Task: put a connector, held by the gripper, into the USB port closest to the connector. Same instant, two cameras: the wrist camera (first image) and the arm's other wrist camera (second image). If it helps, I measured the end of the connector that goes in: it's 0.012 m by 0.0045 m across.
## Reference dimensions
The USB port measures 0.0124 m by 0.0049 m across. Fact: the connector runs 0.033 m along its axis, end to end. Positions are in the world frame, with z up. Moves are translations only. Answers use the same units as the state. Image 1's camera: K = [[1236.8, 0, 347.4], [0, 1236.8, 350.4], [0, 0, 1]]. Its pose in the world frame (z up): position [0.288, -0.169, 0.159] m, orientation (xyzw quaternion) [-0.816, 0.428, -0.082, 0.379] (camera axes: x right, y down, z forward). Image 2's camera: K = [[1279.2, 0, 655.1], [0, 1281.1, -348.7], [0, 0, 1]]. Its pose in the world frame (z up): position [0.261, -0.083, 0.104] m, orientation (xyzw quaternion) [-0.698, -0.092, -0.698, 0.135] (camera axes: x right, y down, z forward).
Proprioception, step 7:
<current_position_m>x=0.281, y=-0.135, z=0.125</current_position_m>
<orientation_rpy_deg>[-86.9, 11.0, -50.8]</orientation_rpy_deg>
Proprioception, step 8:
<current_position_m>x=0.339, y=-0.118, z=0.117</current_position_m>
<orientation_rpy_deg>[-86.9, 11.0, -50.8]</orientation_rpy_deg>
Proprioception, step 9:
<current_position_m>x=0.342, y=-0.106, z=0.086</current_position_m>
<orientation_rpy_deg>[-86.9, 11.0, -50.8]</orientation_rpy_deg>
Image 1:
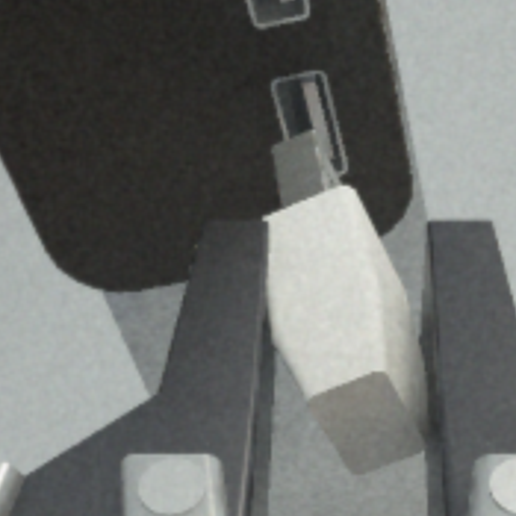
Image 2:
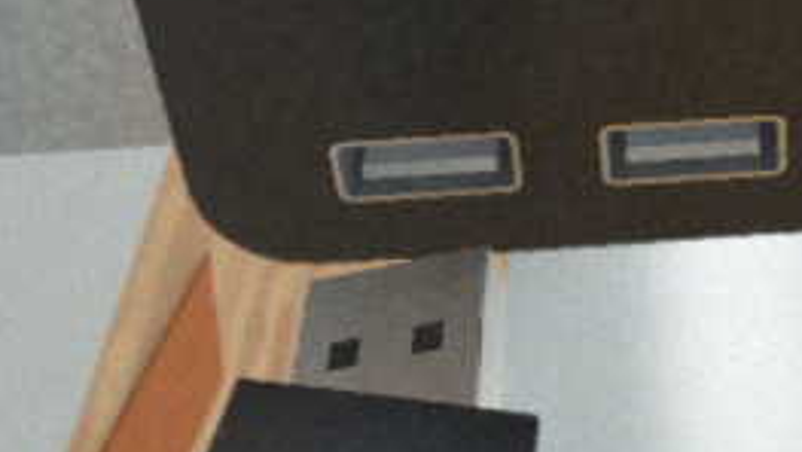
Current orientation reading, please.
[-86.9, 11.0, -50.8]
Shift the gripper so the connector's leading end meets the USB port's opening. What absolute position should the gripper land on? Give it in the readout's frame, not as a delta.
x=0.349, y=-0.100, z=0.086
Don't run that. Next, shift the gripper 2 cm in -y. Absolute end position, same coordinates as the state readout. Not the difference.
x=0.342, y=-0.126, z=0.086
